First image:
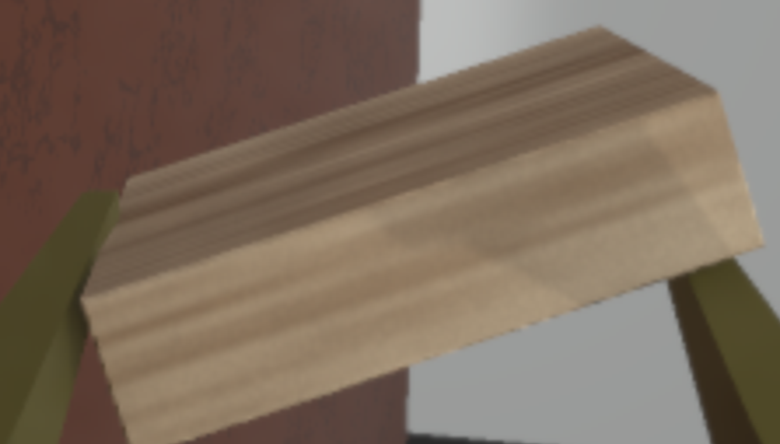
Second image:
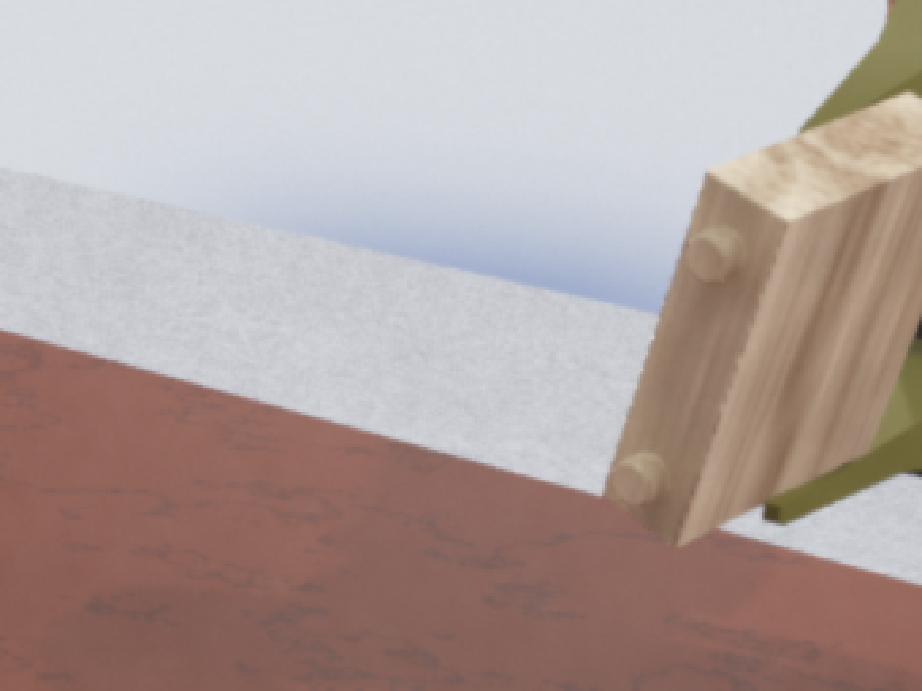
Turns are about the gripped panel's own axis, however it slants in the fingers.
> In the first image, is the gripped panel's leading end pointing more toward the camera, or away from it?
Away

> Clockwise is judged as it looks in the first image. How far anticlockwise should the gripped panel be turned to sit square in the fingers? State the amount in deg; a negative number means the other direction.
-17.3

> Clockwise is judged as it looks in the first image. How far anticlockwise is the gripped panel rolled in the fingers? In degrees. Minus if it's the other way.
17.3

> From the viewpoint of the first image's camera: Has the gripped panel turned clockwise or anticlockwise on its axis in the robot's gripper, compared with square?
Anticlockwise
